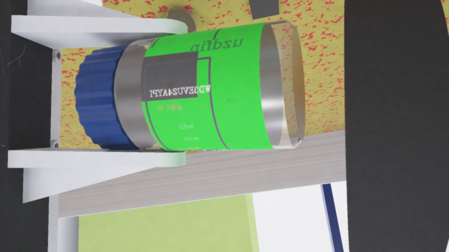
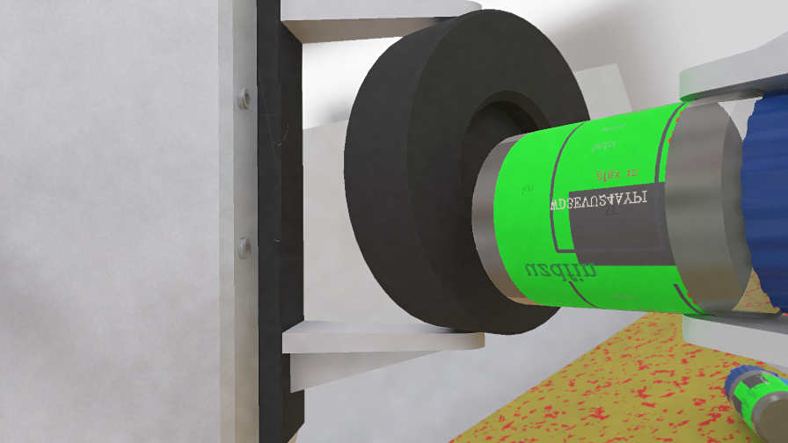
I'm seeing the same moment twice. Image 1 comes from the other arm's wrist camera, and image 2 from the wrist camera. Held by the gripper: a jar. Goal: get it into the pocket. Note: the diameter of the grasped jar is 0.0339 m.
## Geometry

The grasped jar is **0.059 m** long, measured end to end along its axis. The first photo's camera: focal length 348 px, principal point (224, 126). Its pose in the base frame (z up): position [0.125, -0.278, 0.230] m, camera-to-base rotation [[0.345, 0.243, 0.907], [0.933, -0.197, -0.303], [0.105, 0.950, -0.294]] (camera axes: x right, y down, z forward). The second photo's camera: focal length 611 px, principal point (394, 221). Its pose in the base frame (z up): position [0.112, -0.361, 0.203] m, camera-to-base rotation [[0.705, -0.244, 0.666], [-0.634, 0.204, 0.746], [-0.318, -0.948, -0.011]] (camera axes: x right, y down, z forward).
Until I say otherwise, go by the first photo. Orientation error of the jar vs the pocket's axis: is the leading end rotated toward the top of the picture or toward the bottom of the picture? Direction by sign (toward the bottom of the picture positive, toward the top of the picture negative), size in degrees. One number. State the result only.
-2
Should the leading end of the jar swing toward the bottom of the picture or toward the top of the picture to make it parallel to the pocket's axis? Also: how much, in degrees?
Down, 2°
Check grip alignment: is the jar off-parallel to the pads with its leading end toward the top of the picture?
Yes
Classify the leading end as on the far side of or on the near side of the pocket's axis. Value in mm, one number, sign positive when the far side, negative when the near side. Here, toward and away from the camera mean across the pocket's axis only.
-14.5
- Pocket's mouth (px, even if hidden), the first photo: (348, 123)
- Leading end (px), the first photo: (299, 84)
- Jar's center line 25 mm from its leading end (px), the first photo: (211, 91)
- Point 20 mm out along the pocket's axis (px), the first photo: (280, 124)
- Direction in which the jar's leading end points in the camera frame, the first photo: [0.95, -0.05, -0.31]
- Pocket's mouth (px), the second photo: (516, 176)
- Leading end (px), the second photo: (521, 219)
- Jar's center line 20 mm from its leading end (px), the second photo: (612, 213)
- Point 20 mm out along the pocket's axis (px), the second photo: (595, 169)
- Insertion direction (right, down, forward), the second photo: [-0.68, 0.03, 0.73]
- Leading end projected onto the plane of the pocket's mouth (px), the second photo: (476, 221)
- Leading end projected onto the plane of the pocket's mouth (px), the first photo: (346, 81)
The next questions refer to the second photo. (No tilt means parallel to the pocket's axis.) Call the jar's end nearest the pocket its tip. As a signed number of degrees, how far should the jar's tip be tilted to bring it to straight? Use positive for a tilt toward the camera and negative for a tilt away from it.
+2°
